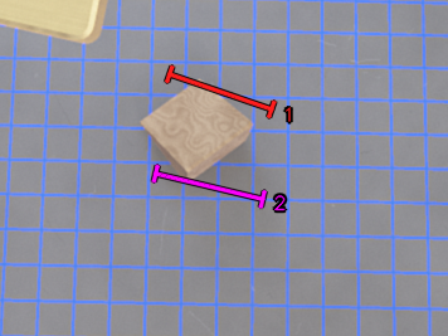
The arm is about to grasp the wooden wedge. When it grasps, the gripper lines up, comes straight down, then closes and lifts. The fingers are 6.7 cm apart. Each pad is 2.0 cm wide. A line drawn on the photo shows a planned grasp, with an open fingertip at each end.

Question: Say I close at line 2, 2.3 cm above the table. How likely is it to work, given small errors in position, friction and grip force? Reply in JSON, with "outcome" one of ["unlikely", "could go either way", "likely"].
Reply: {"outcome": "unlikely"}
